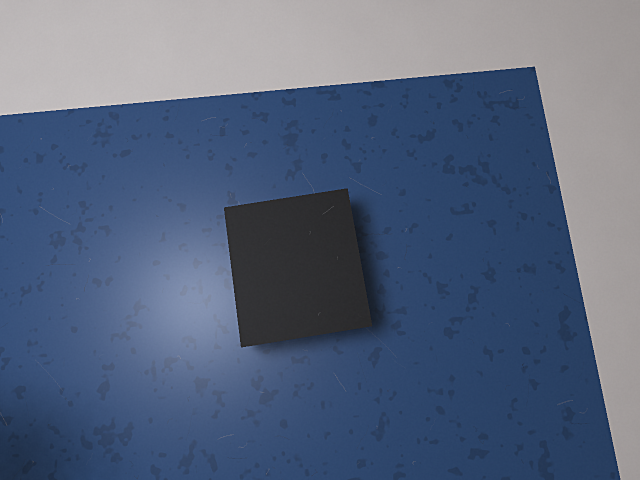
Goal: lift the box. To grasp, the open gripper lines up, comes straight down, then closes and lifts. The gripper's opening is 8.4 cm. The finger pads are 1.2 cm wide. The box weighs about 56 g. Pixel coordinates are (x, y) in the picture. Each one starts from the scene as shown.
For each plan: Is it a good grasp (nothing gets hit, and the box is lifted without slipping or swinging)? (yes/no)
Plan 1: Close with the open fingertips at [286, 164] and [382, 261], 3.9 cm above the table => no
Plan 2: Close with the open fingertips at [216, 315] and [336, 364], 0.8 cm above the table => no
